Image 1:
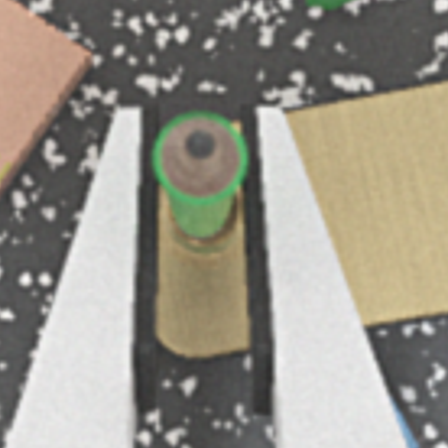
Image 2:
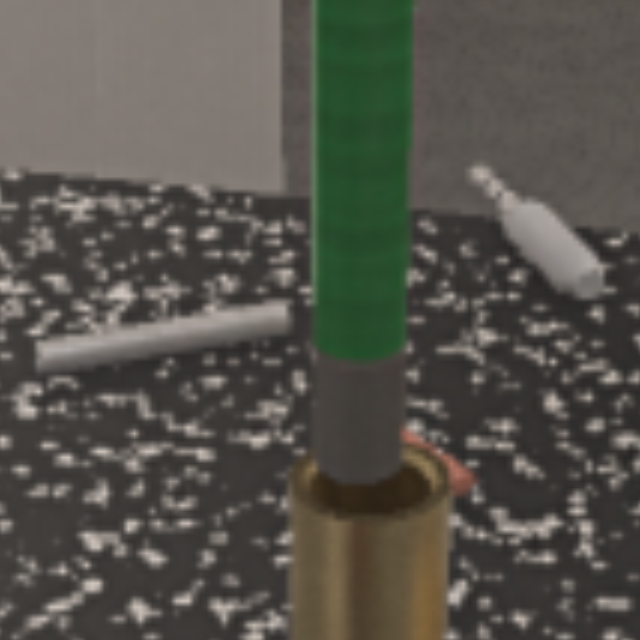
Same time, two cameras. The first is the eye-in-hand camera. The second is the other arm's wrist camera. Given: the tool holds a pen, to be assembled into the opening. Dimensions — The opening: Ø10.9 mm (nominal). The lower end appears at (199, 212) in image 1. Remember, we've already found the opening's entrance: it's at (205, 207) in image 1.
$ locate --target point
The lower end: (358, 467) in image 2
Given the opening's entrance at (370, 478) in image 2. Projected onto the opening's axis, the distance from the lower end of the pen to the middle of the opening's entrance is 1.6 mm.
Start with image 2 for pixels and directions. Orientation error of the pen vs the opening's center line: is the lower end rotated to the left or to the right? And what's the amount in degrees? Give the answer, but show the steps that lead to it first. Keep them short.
Lower end at (358, 467)
30 mm back along its center line: (361, 160)
If it were straight, that would be at (361, 160)
The difference has a component of 0.4 px to the right
At about 12.04 px/mm, that's 0.4 / 12.04 = 0.0 mm
Its top leans asin(0.0 / 30) = 0° that way
Final answer: 0°

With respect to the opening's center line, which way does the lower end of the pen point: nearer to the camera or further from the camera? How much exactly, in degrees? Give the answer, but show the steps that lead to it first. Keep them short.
Lower end at (358, 467)
30 mm back along its center line: (361, 160)
If it were straight, that would be at (361, 160)
The difference has a component of 0.6 px nearer to the camera
At about 4.81 px/mm, that's 0.6 / 4.81 = 0.1 mm
Its top leans asin(0.1 / 30) = 0° that way
Final answer: 0°

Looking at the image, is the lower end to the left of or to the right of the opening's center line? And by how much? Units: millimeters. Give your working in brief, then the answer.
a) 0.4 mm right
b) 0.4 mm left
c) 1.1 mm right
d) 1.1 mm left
Lower end at (358, 467), opening at (370, 478)
Gap along the axis ≈ 1.6 mm
Pushed straight in, it lands at (358, 482)
Its miss has a component of 11.8 px to the left
Scale that way ≈ 11.08 px/mm
Offset = 11.8 / 11.08 = 1.1 mm
Final answer: d

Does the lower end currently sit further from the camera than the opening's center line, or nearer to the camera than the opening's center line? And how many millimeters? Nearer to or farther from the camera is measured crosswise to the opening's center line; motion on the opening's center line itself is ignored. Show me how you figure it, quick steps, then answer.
Lower end at (358, 467), opening at (370, 478)
Gap along the axis ≈ 1.6 mm
Pushed straight in, it lands at (358, 482)
Its miss has a component of 4.5 px nearer to the camera
Scale that way ≈ 5.85 px/mm
Offset = 4.5 / 5.85 = 0.8 mm
Final answer: nearer, 0.8 mm
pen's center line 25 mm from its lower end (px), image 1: (199, 205)
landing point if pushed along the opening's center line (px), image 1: (199, 213)

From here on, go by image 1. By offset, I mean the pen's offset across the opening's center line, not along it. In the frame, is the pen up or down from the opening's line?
It's down from the line in the frame.
